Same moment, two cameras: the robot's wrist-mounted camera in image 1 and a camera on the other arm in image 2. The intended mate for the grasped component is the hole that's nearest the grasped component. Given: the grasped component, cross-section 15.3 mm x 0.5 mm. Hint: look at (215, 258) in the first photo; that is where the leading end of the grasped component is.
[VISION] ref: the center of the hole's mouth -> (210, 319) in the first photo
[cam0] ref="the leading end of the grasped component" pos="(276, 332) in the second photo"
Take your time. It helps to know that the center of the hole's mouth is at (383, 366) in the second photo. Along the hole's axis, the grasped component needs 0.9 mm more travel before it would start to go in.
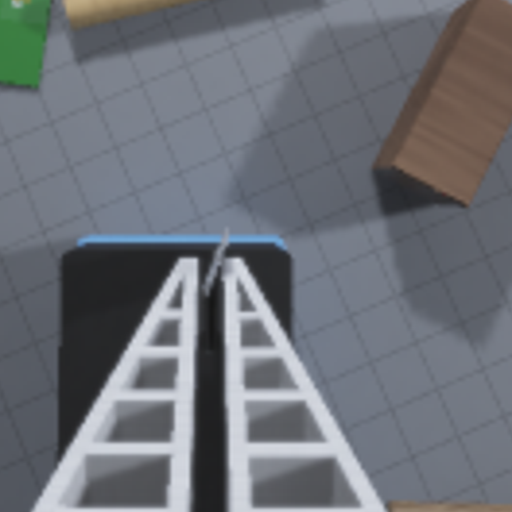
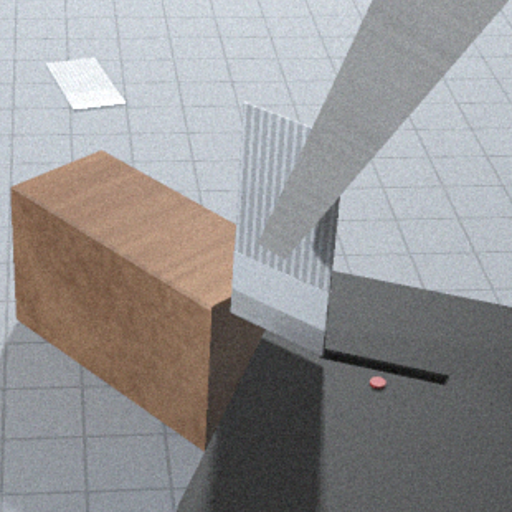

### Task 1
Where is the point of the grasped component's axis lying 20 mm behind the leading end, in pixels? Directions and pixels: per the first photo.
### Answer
(215, 265)
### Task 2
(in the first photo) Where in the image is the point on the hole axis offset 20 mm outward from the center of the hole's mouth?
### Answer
(210, 331)
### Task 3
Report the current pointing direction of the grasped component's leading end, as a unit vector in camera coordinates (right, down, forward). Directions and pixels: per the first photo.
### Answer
[0.00, 0.09, 1.00]
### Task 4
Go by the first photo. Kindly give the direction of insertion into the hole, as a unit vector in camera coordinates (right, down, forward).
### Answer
[0.00, 0.09, 1.00]
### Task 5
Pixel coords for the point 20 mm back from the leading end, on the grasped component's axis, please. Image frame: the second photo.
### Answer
(286, 205)
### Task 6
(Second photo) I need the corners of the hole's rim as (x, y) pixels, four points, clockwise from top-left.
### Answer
(324, 349), (447, 376), (444, 384), (321, 357)
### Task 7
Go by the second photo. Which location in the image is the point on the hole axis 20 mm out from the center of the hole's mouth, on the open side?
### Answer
(401, 238)
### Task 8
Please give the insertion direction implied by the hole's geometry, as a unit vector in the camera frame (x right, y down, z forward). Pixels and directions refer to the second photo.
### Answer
[-0.03, 0.83, 0.55]
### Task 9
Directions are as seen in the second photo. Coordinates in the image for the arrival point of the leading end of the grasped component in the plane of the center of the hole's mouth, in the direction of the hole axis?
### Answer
(276, 338)
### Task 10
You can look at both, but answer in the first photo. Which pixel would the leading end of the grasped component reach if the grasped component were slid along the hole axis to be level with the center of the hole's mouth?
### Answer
(215, 257)
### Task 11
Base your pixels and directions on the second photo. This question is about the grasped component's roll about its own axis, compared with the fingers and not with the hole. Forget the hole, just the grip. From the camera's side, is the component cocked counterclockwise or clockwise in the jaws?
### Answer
clockwise
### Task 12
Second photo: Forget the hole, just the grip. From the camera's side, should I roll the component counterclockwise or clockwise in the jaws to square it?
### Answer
counterclockwise
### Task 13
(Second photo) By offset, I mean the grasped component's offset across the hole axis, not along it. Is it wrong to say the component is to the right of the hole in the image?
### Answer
Yes
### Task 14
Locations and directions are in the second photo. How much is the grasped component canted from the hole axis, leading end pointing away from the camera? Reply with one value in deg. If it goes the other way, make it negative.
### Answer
0.0
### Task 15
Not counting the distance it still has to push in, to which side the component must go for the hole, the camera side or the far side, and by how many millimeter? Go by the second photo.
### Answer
To the camera side, 3.7 mm.
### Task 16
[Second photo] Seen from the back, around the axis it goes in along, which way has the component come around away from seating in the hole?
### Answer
Clockwise
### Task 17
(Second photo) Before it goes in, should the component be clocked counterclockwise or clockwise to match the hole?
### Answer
counterclockwise
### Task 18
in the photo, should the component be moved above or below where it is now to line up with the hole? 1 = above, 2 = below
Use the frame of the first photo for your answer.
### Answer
2
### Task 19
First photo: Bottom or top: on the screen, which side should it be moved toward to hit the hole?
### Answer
bottom
